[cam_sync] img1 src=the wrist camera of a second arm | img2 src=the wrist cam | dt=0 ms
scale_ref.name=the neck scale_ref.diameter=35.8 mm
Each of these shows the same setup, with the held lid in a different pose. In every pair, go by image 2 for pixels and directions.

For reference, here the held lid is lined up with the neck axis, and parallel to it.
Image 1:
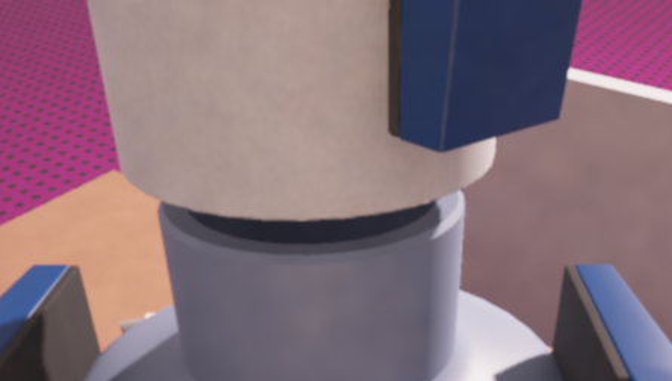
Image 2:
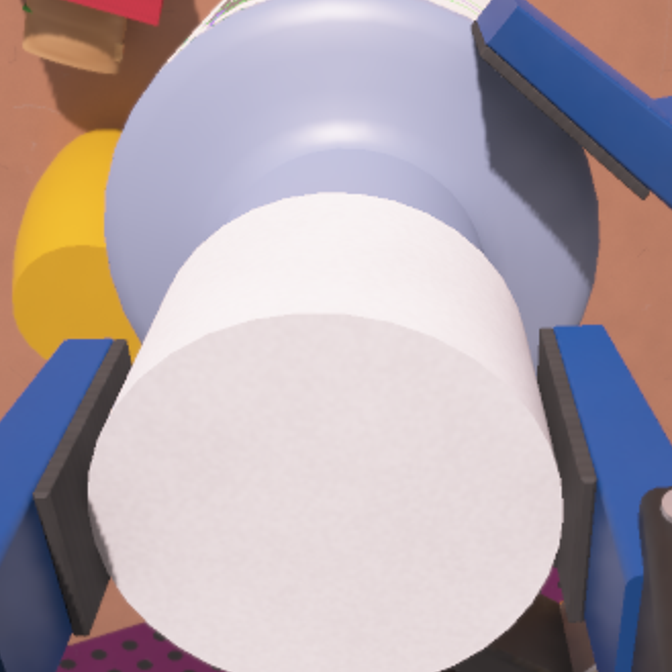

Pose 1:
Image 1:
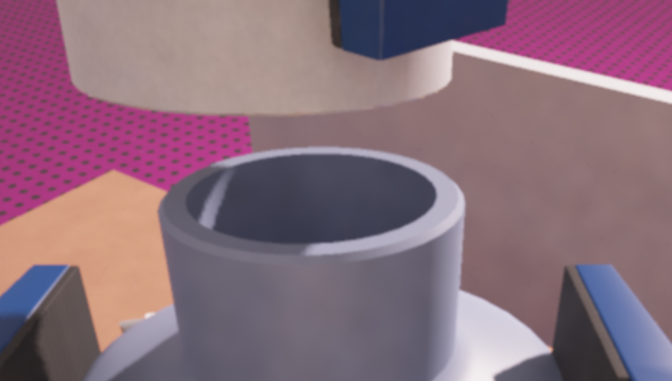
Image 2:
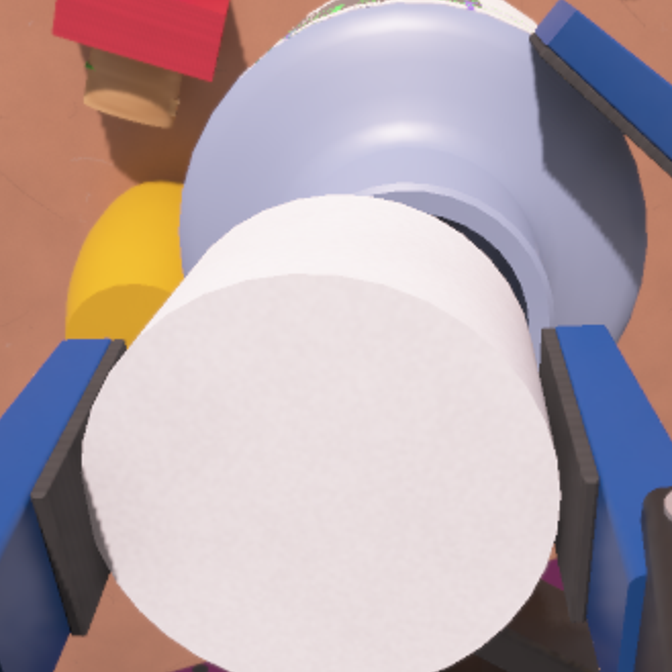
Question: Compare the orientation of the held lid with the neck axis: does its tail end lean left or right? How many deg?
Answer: left, 1.3°

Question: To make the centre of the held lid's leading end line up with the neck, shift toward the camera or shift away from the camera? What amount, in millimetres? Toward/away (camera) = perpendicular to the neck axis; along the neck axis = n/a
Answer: toward, 1.7 mm

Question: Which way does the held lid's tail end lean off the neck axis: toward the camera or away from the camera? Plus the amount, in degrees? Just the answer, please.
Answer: toward, 2.0°

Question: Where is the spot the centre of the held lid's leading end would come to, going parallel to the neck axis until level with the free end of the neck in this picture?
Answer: (356, 337)

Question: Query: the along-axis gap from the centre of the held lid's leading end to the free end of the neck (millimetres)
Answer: 12.3 mm

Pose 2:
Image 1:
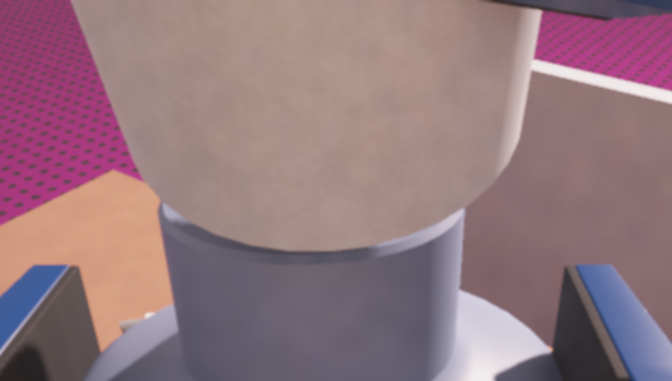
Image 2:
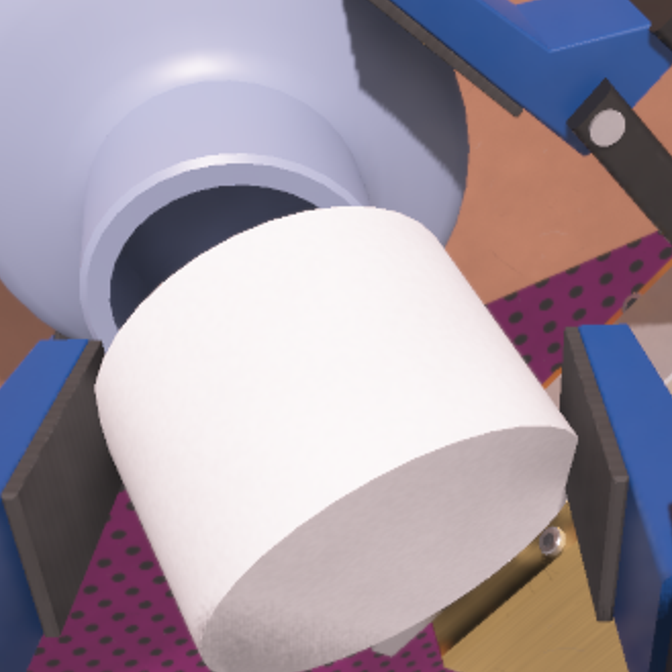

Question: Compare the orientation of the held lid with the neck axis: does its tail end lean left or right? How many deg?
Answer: right, 16.6°

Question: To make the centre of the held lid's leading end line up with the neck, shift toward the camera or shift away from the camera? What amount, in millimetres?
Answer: toward, 0.2 mm

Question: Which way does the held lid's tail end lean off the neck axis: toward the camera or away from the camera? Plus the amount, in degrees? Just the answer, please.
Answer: away, 16.9°

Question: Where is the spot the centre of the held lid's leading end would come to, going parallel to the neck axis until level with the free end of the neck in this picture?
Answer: (272, 297)

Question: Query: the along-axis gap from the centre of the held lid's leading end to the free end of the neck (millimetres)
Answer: 10.6 mm
